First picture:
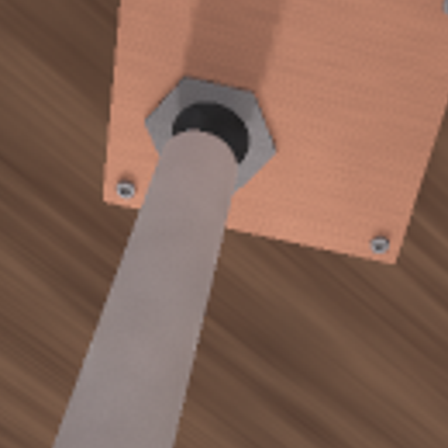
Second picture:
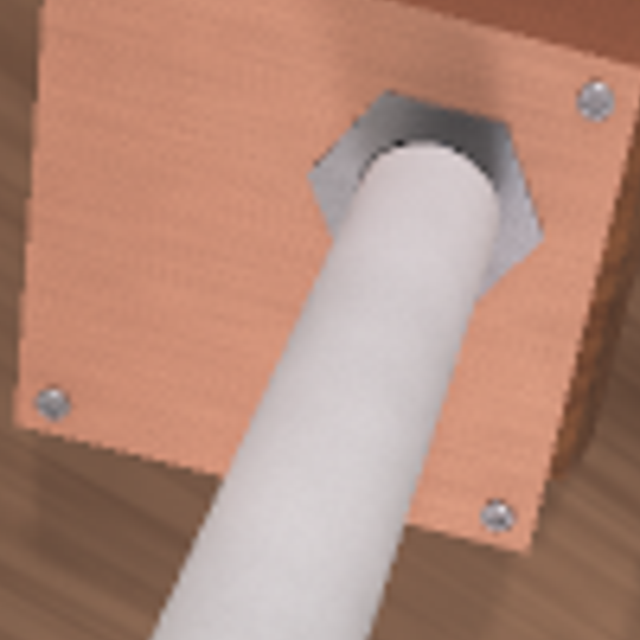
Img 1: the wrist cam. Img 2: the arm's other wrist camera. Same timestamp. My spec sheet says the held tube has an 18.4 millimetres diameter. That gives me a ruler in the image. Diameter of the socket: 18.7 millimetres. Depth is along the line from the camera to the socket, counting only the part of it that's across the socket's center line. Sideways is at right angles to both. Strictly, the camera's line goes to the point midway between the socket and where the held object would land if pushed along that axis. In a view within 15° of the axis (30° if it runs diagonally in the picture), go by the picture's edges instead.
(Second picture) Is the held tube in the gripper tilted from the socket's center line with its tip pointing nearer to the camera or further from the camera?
nearer
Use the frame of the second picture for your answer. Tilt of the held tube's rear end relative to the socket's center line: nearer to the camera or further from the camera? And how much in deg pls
further, 4°
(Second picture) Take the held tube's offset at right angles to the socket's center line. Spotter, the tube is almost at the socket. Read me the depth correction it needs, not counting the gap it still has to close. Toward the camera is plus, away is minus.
-4 mm
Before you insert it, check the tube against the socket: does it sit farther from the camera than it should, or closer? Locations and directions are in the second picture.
Closer
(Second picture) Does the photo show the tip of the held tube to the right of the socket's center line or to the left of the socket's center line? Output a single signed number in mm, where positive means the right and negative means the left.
1
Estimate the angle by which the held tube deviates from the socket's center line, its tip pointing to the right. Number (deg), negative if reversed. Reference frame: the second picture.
-2
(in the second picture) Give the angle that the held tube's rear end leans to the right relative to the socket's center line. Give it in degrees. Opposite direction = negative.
2
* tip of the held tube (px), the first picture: (198, 167)
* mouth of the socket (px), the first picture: (210, 138)
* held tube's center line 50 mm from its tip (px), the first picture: (163, 284)
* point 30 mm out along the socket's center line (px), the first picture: (193, 207)
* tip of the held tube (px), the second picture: (428, 210)
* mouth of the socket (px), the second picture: (425, 206)
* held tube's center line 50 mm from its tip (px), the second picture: (346, 421)
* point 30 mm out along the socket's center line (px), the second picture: (380, 304)
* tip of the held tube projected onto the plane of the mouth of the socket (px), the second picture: (439, 186)
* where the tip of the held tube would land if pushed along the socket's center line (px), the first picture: (203, 149)
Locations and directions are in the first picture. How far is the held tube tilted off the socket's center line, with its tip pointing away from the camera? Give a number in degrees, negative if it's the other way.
4
